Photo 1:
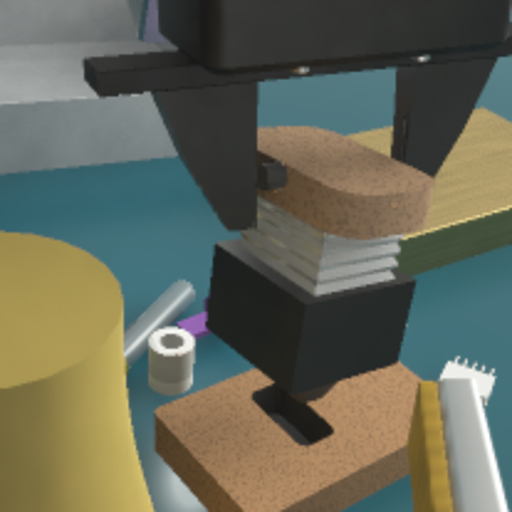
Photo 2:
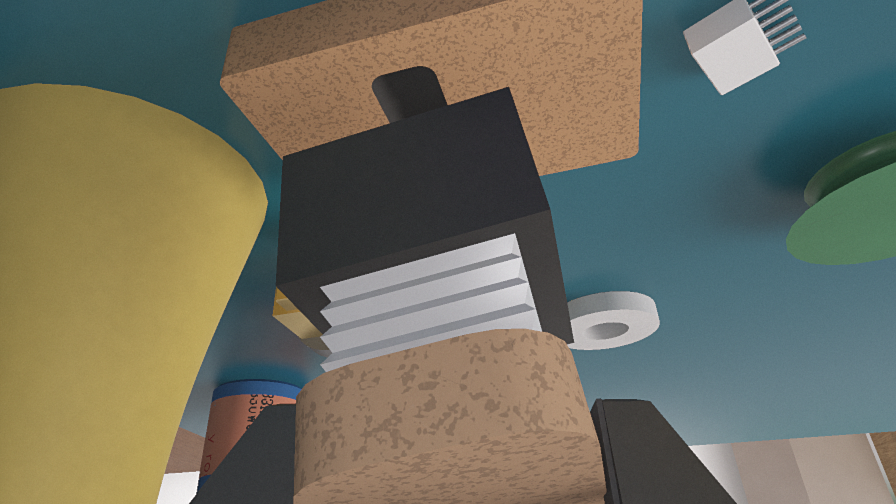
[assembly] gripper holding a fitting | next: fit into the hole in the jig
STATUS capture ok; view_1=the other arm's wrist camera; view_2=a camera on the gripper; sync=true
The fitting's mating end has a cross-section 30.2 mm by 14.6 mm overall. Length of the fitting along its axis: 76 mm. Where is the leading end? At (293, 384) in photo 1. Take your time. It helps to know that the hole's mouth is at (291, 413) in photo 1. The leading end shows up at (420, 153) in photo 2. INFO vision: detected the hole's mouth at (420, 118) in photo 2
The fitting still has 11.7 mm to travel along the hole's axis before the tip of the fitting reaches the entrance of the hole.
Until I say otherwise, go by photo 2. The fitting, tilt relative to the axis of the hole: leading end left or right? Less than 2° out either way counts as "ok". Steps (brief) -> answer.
Leading end at (420, 153)
50 mm back along its center line: (452, 351)
If it were straight, that would be at (426, 367)
The difference has a component of 25.9 px right
At about 5.68 px/mm, that's 25.9 / 5.68 = 4.6 mm
Its tail end leans asin(4.6 / 50) = 5° that way, so its leading end points left
Final answer: Left
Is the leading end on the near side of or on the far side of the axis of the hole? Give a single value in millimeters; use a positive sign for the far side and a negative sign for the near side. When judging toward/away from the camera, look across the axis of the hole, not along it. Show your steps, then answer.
Photo 2: leading end at (420, 153), hole at (420, 118)
Photo 1: leading end at (293, 384), hole at (291, 413)
Let g be the gap along the axis, d the offset away from photo 2's camera, and s the offset to the right in photo 2
s ≈ -0.2 mm
In photo 2 it looks 7.7 mm out along the axis: 0.72 g + 0.69 d = 7.7
In photo 1 it looks 9.3 mm out along the axis: 0.75 g - 0.59 d + 0.3 s = 9.3
Solving: g = 11.7 mm, d = -1.0 mm
Final answer: -1.0
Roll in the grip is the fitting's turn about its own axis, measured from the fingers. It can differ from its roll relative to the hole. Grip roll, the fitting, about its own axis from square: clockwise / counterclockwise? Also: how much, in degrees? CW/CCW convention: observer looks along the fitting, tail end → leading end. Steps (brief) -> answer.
Across its leading end, its midline runs from (398, 160) to (442, 147)
Square in the fingers, that would run from (397, 156) to (443, 151)
So it's rolled about 14° counterclockwise
Final answer: 14° counterclockwise
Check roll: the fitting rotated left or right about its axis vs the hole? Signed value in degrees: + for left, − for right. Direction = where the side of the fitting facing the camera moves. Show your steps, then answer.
Across its leading end, its midline runs from (398, 160) to (442, 147)
Matched to the hole, that would run from (398, 160) to (442, 146)
So it's rolled about 1° right
Final answer: -1
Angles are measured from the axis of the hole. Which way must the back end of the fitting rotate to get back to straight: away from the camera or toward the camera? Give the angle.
Away from the camera, 7°
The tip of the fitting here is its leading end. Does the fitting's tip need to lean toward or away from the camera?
It needs to lean toward the camera.
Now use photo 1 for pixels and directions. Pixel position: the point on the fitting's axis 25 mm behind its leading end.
(305, 315)
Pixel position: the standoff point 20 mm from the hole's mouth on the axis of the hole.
(298, 366)
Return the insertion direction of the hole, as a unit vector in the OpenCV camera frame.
[-0.10, 0.80, 0.60]
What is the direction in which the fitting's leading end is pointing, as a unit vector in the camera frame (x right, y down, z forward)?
[-0.14, 0.87, 0.47]
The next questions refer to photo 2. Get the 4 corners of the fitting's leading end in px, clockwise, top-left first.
(382, 125), (428, 111), (453, 178), (413, 190)
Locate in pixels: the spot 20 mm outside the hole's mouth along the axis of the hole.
(422, 186)
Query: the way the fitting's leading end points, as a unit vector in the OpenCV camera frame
[-0.14, -0.79, 0.60]
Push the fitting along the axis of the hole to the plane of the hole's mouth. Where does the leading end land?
(419, 115)
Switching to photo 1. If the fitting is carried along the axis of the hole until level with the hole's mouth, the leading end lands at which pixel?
(290, 411)
